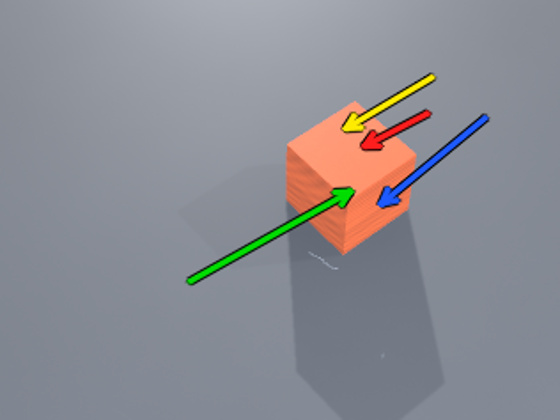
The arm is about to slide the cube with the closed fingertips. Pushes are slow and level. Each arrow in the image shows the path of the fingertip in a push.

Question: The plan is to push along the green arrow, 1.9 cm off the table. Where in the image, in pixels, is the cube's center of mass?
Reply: [349, 177]

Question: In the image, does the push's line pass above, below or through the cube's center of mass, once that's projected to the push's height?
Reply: Below it

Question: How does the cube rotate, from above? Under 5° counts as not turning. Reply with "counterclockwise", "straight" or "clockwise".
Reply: counterclockwise
